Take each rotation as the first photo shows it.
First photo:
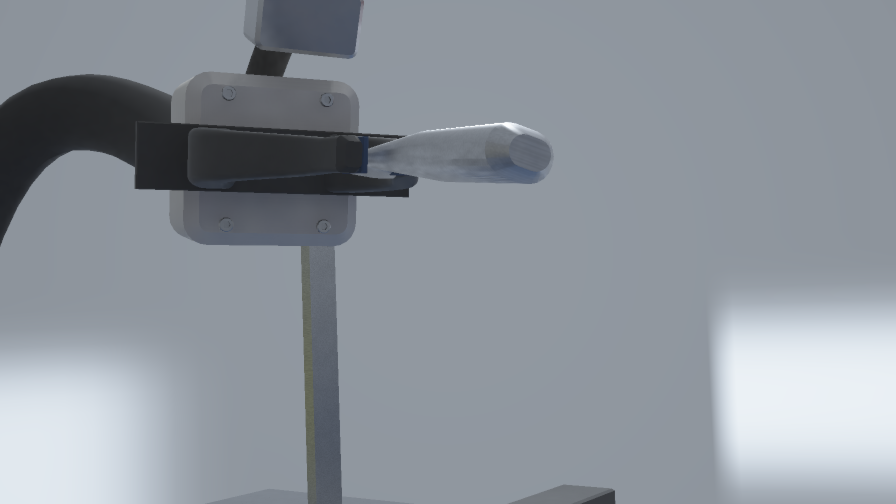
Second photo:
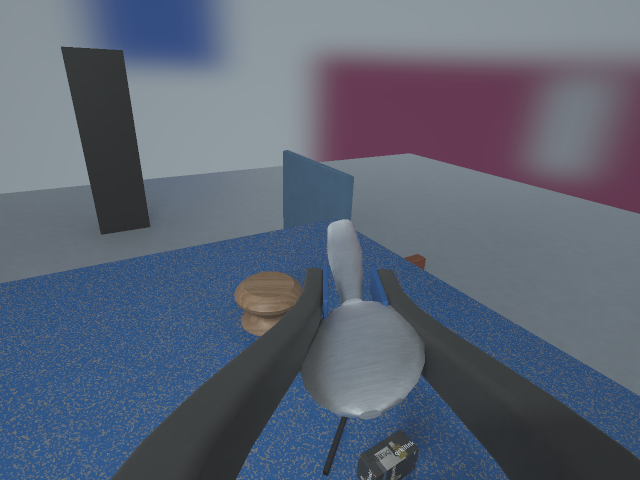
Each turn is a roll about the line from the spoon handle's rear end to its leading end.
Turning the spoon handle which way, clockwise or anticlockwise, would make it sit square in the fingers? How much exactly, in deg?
anticlockwise, 15 degrees
